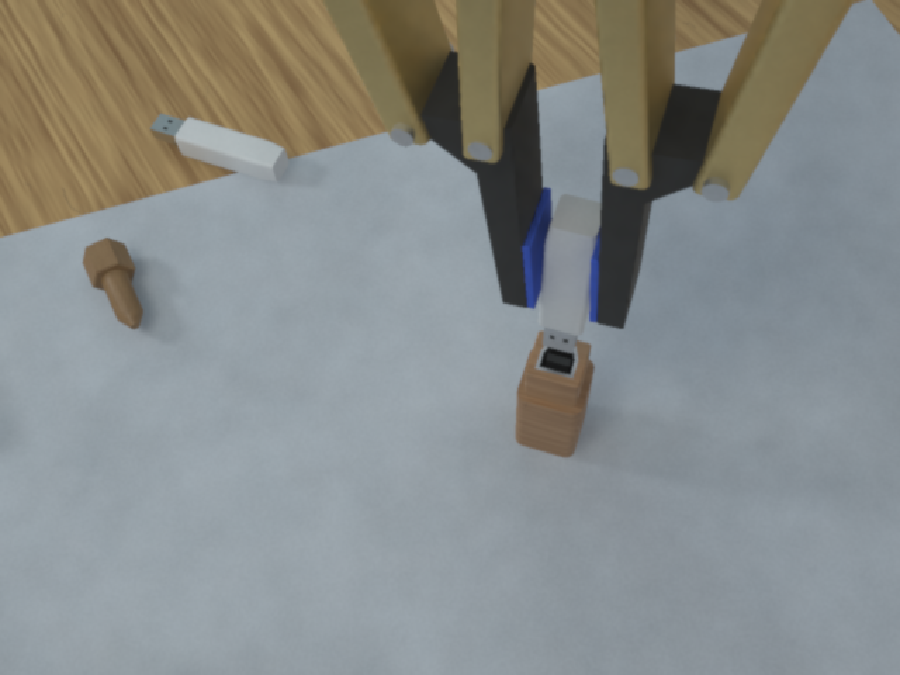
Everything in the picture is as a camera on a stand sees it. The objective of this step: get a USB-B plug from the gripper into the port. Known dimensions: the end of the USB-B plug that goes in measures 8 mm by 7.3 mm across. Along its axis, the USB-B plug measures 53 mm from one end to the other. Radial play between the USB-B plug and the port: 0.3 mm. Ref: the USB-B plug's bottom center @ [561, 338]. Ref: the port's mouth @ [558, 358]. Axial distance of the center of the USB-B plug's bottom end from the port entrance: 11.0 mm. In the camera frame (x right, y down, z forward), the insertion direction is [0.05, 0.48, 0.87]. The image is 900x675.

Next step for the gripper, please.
It's lined up and straight, so slide it straight in.
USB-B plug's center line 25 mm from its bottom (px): [568, 286]
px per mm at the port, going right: 3.7
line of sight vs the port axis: 28 deg
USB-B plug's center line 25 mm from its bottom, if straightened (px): [567, 286]
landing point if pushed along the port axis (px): [558, 357]
